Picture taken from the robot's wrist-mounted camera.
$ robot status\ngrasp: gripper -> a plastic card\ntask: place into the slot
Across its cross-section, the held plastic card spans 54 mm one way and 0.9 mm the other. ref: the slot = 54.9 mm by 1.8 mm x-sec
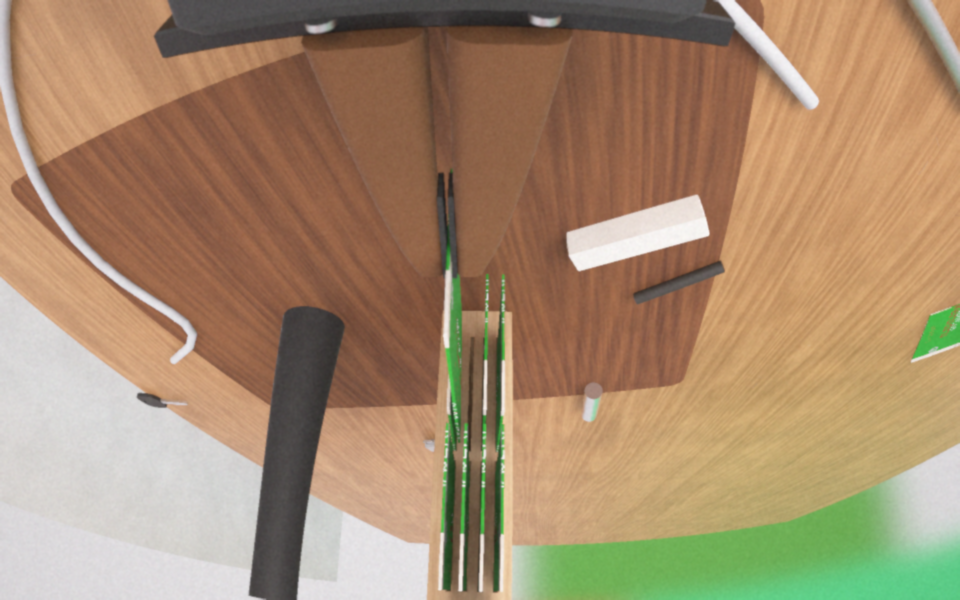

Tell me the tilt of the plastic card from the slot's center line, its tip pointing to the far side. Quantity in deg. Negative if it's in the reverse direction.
0
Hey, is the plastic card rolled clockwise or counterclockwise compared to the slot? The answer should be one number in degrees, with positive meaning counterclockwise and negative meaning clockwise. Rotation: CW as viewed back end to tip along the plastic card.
+1
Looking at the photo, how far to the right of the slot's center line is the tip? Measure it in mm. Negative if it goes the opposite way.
-4.1
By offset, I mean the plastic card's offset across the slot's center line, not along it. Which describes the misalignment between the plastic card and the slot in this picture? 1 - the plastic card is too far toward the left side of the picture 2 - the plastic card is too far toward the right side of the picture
1
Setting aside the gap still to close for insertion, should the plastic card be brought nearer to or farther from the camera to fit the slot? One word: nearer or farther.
farther
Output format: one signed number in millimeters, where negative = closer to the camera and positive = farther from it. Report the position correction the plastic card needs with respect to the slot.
3.7
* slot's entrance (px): (470, 391)
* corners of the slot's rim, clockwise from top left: (470, 337), (474, 338), (470, 449), (466, 449)
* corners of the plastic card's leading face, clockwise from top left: (460, 322), (462, 322), (460, 439), (458, 439)
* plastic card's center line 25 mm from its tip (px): (457, 349)
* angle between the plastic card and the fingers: 1 degree
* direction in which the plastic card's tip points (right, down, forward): [0.01, 0.53, 0.85]
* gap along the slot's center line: 23.7 mm
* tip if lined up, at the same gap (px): (470, 369)
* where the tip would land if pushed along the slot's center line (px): (461, 399)
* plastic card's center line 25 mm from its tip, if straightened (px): (458, 349)
